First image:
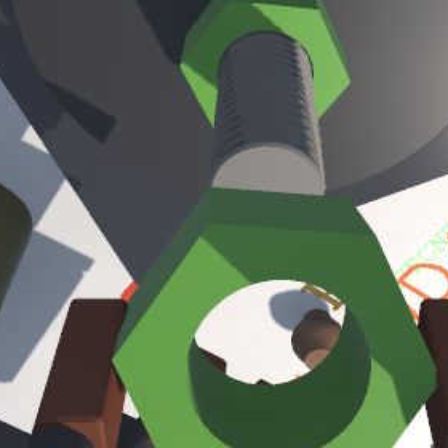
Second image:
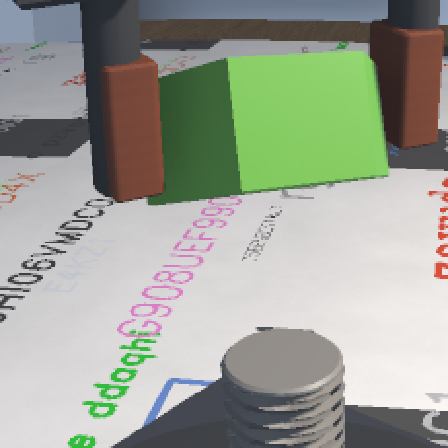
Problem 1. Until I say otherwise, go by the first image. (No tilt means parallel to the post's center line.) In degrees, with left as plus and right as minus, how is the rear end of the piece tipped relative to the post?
-4°
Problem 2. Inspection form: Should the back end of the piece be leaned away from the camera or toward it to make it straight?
The back end should be leaned 21° away from the camera.
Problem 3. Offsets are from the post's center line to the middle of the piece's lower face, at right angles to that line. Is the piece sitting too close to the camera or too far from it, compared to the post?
Too close
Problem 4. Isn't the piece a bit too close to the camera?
Yes
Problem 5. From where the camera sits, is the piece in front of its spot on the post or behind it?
in front
